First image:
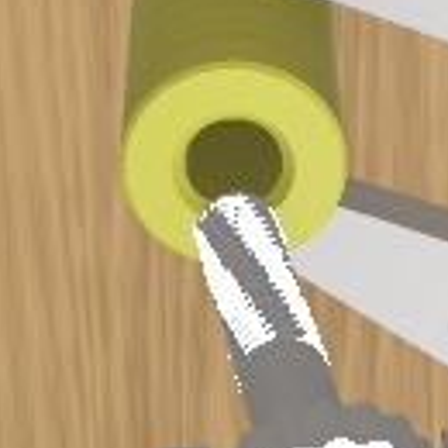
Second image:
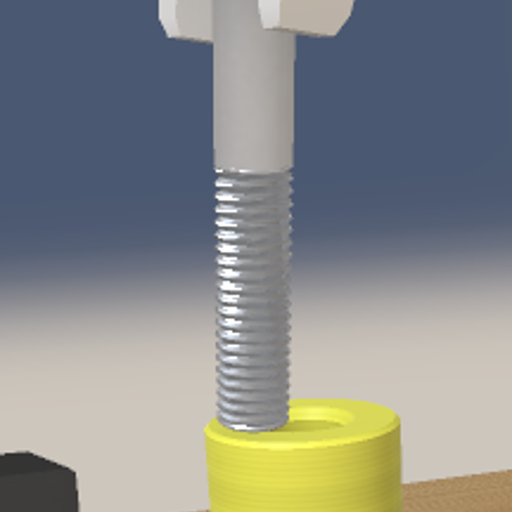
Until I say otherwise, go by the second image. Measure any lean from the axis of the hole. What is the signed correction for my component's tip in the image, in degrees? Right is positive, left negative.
4°
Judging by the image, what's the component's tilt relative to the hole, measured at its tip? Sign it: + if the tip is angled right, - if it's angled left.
-4°
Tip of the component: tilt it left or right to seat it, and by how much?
Right by 4°
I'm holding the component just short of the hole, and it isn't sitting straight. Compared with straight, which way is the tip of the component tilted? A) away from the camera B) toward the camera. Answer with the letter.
A
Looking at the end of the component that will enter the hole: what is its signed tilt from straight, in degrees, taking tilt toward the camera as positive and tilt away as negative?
-8°
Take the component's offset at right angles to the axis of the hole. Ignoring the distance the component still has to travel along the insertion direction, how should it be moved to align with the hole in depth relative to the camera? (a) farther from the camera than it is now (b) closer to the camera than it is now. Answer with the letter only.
a
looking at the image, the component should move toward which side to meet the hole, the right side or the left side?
the right side
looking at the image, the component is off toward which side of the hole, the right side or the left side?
the left side
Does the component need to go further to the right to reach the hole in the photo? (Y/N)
Y
